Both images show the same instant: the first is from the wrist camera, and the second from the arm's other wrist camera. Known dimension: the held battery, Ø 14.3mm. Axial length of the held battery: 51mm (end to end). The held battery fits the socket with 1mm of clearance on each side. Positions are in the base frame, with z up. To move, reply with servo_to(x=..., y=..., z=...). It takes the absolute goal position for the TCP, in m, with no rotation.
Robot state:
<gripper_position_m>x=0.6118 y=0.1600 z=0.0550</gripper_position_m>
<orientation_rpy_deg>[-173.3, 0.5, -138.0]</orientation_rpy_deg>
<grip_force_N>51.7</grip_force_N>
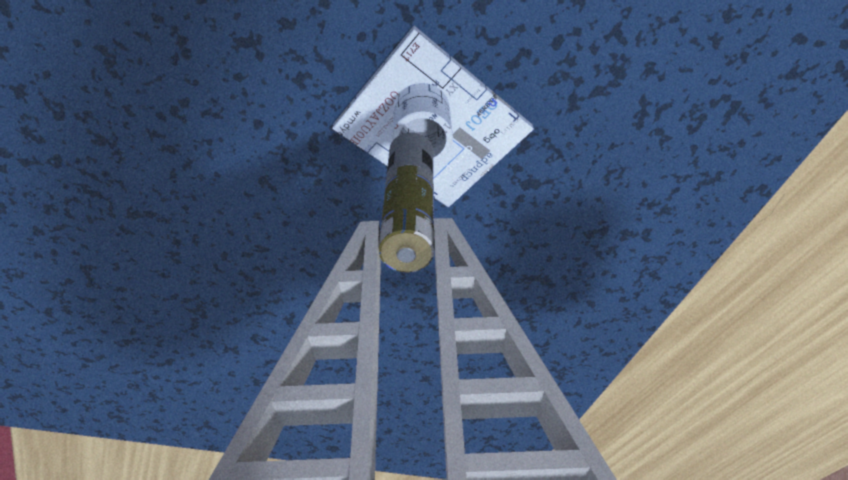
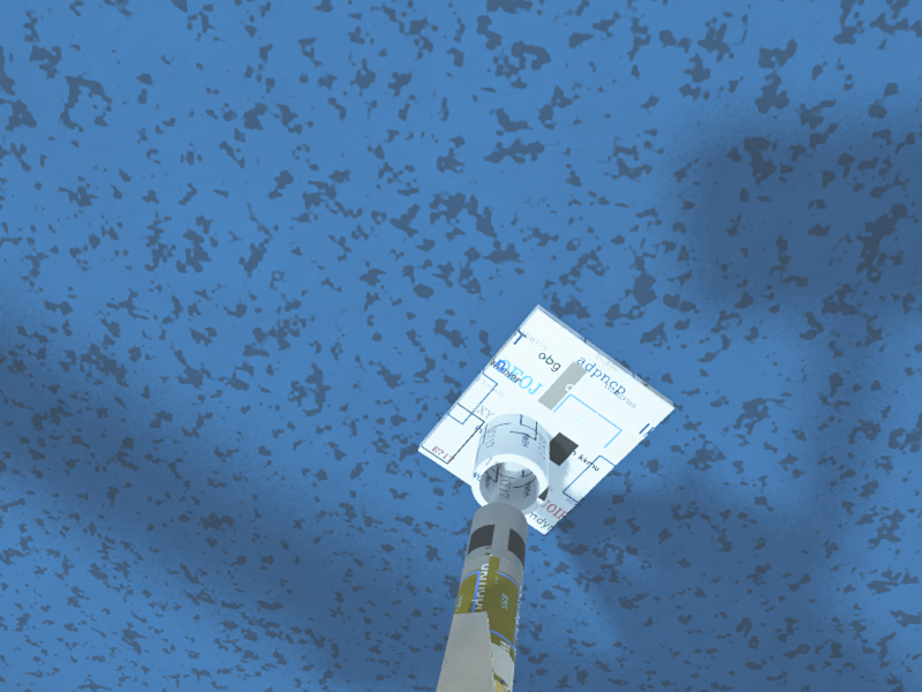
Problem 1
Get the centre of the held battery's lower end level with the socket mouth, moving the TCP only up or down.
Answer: servo_to(x=0.6118, y=0.1600, z=0.0446)
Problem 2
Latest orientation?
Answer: [-173.3, 0.5, -138.0]
